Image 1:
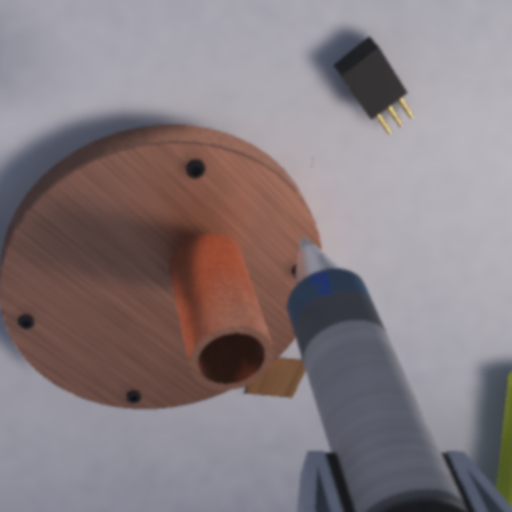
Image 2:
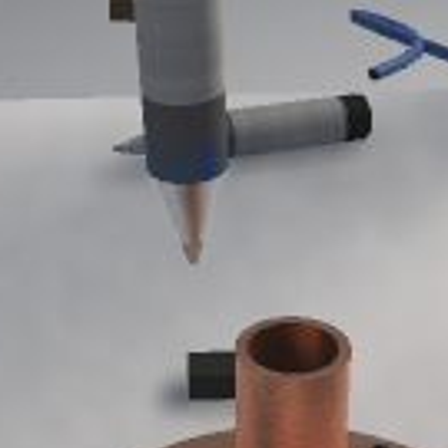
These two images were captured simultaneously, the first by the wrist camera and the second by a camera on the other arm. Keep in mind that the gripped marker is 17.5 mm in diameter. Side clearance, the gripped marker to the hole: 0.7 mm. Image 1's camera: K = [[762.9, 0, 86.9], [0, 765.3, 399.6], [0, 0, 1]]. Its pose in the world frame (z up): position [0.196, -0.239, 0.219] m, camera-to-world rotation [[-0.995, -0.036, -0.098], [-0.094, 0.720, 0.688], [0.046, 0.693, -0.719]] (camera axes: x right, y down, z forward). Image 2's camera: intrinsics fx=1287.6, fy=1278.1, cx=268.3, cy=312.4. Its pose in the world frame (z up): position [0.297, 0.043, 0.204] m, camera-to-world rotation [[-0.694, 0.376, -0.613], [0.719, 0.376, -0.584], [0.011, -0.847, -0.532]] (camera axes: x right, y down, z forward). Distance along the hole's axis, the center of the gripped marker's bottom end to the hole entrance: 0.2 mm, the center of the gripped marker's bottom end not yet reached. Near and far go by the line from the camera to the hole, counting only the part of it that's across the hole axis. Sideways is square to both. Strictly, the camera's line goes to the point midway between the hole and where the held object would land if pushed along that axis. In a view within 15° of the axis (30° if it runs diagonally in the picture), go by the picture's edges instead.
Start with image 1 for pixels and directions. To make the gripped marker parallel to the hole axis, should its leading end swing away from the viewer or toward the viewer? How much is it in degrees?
Toward, 1°
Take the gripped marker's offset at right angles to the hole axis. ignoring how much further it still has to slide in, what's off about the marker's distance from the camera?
it's too close
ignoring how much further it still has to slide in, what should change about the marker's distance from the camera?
make it farther
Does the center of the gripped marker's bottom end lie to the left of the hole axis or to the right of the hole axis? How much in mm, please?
Right, 27 mm
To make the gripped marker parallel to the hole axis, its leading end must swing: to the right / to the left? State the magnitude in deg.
Left, 2°
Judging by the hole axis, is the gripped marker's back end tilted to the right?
No
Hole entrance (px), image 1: [231, 359]
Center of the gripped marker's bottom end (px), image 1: [303, 240]
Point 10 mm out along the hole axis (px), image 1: [238, 383]
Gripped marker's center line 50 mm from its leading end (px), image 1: [355, 376]
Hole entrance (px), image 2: [293, 347]
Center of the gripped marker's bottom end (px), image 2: [193, 263]
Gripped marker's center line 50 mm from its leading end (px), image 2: [181, 56]
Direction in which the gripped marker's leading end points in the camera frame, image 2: [0.02, 0.83, 0.56]
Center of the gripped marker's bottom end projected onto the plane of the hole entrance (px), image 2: [193, 263]
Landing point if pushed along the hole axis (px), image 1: [303, 239]
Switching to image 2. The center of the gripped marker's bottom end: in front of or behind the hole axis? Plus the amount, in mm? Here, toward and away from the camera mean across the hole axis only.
Behind, 34 mm
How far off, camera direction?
34 mm too far from the camera.
